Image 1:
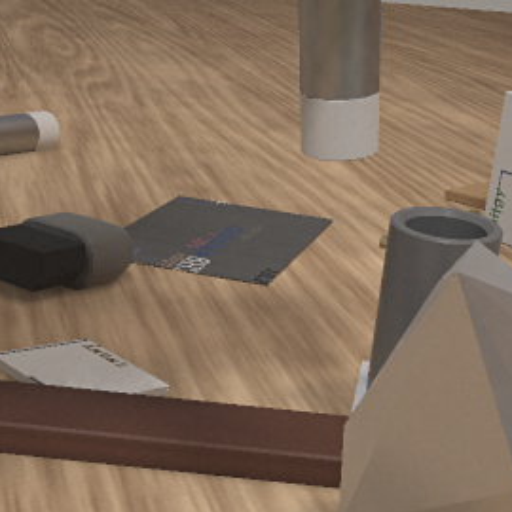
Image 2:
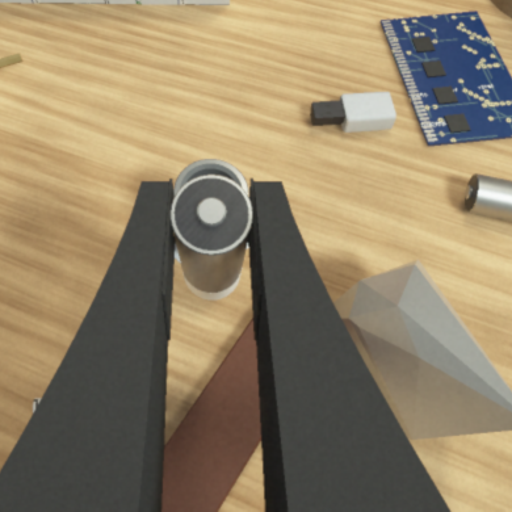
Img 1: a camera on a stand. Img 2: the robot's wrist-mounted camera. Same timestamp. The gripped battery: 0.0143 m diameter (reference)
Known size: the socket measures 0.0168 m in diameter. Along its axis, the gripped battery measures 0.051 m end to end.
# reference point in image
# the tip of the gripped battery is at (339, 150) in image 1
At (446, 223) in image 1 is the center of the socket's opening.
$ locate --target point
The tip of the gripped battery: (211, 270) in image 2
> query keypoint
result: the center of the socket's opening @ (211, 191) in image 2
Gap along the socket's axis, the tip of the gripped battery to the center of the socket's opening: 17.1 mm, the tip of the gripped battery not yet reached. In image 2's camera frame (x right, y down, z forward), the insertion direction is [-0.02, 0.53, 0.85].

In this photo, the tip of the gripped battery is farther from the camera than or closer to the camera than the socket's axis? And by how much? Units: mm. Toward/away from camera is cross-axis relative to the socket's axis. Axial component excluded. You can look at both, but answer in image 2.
Closer, 29.2 mm

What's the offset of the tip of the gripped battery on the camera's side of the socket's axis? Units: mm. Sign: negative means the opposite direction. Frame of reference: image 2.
29.2

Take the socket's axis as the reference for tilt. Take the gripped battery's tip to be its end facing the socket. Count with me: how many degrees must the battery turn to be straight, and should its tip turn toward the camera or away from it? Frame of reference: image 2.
6 degrees, toward the camera.

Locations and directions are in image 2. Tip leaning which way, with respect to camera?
Away from the camera.

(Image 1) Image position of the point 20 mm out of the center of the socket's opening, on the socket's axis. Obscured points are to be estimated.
(463, 124)

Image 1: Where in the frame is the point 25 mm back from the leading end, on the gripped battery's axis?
(340, 8)

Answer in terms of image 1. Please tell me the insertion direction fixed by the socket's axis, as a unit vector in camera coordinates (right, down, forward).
[-0.07, 0.87, 0.49]

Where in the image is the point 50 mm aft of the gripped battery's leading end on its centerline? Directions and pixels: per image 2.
(211, 213)

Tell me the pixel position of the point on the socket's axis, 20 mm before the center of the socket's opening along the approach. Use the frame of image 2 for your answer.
(214, 160)

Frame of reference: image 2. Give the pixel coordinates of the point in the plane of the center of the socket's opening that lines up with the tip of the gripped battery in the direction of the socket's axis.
(209, 289)

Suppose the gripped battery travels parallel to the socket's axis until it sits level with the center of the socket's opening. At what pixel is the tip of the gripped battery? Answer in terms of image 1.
(328, 239)
